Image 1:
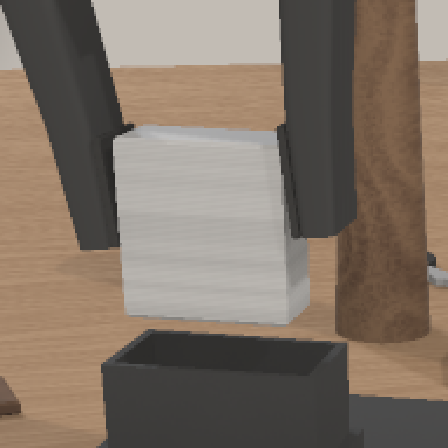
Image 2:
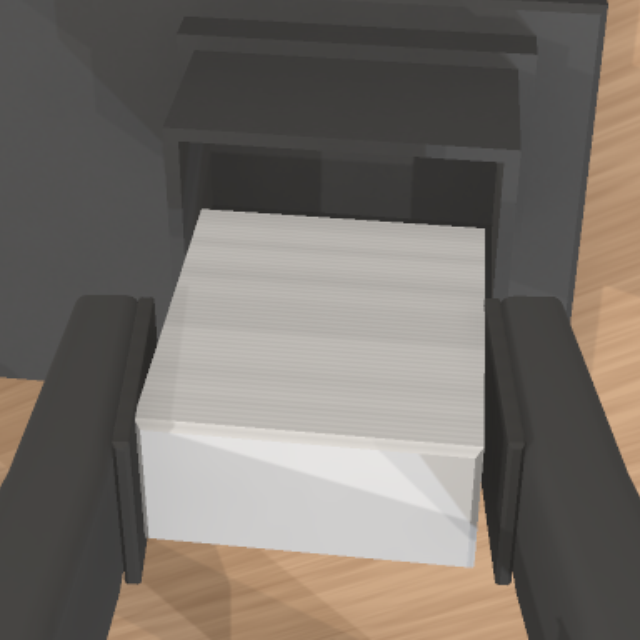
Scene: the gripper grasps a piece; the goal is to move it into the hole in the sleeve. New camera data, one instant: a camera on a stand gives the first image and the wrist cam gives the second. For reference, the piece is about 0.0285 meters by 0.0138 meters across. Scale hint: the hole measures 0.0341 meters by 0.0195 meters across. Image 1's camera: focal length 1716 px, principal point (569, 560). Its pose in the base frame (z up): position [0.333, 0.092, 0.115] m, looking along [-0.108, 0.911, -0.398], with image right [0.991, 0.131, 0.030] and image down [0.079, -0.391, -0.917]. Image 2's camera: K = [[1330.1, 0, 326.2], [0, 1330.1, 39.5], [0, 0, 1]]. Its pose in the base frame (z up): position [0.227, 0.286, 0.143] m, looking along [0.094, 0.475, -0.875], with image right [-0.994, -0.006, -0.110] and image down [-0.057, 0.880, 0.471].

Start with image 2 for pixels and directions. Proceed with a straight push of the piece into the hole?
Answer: Yes. It's lined up and straight, so push it straight in.
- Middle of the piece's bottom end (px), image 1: (219, 312)
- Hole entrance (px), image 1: (227, 353)
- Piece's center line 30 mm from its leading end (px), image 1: (209, 137)
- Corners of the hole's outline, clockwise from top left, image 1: (113, 362), (153, 331), (337, 344), (307, 375)
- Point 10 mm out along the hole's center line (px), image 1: (224, 297)
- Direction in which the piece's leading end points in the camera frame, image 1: [-0.03, 0.92, 0.40]
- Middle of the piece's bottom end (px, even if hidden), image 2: (341, 269)
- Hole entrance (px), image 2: (338, 227)
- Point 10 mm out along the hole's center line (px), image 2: (328, 286)
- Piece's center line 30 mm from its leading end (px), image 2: (306, 494)
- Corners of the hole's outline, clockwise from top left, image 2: (178, 141), (504, 162), (491, 310), (186, 287)
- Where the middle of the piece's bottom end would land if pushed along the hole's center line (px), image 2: (348, 227)
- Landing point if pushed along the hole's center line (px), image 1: (221, 352)
